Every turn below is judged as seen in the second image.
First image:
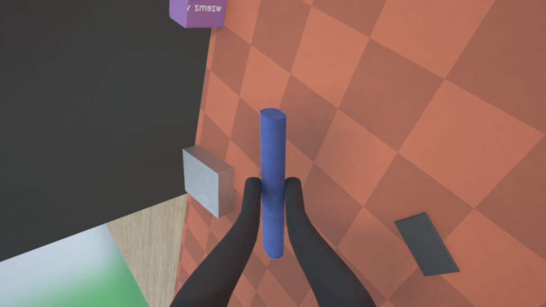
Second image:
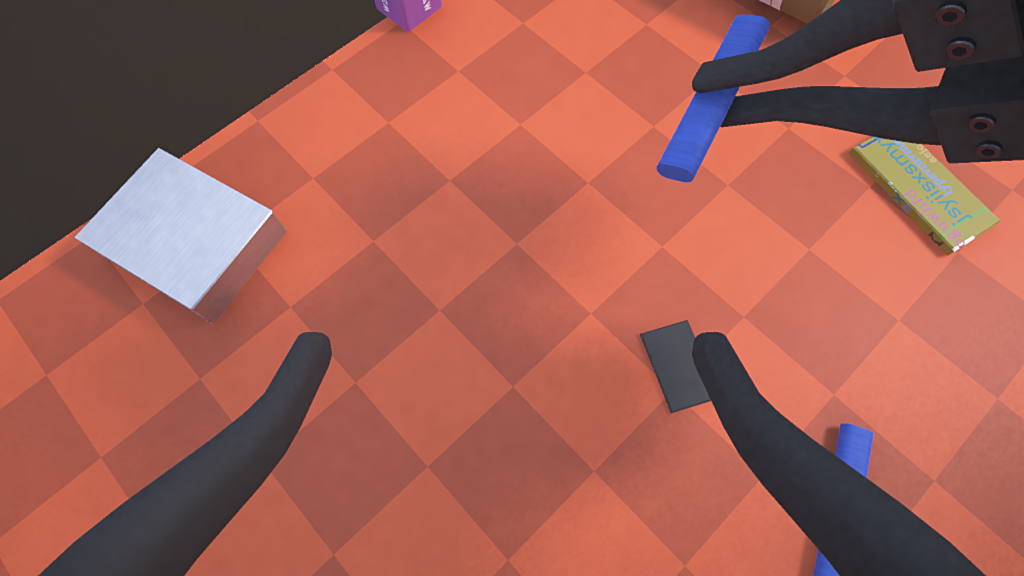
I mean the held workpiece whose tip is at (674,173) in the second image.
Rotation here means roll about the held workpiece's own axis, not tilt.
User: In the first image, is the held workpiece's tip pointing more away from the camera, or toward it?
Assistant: away

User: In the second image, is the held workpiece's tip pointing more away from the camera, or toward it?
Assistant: toward

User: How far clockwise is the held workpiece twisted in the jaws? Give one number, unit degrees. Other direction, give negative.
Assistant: 24
